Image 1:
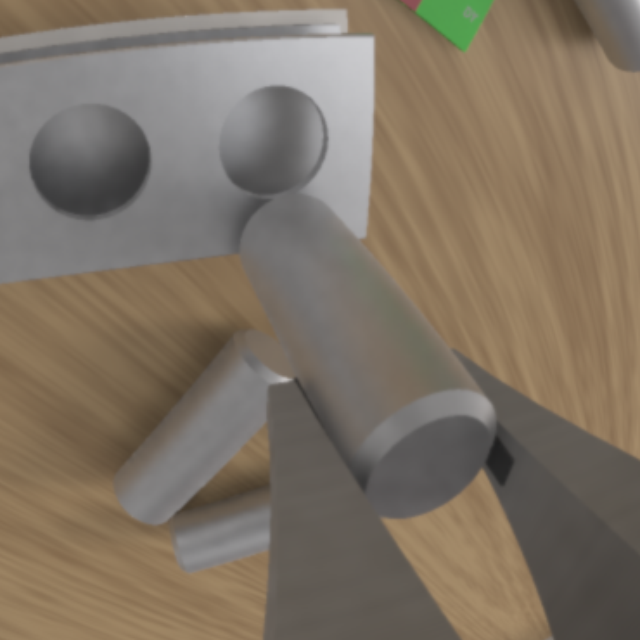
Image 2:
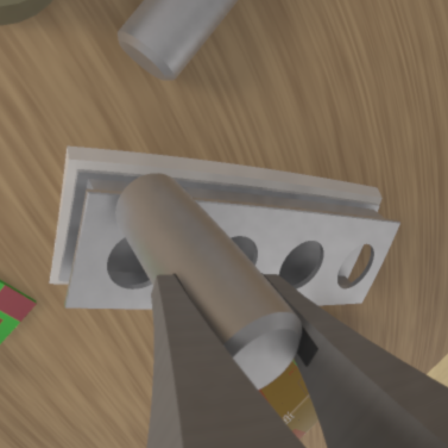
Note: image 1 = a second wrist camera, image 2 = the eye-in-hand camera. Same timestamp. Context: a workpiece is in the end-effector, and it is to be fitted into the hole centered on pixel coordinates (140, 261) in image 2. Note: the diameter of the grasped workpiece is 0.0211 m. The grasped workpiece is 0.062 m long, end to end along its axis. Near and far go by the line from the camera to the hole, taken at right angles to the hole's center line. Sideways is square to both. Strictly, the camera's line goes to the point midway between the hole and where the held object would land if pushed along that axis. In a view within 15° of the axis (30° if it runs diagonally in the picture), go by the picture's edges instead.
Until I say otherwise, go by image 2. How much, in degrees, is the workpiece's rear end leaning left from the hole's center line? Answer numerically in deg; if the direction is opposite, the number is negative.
-2
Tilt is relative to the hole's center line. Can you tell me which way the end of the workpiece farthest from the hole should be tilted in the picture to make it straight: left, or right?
Left
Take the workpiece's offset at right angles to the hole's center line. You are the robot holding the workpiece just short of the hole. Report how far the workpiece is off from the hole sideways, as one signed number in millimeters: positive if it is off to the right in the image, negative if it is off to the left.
+10.5 mm
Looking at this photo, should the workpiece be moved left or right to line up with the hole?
It should be moved left.
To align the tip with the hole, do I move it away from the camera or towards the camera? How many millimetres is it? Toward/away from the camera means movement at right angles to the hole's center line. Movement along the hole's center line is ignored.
Away, 16.8 mm
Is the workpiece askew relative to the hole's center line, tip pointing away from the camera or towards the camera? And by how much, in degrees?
Towards, 2°
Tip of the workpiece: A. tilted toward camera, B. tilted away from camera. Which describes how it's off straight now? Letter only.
A
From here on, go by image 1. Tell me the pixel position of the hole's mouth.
x=275, y=143
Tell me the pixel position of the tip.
x=288, y=240
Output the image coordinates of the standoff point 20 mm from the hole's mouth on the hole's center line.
x=319, y=180
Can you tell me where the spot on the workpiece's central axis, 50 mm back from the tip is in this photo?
x=394, y=406
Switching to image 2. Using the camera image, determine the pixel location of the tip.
x=147, y=204
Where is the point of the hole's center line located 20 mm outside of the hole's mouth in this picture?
x=160, y=302
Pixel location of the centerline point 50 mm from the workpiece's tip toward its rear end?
x=232, y=321
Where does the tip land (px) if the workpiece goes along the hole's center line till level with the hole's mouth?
x=147, y=203
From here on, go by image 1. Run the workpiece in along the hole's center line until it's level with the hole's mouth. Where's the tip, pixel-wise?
x=287, y=239
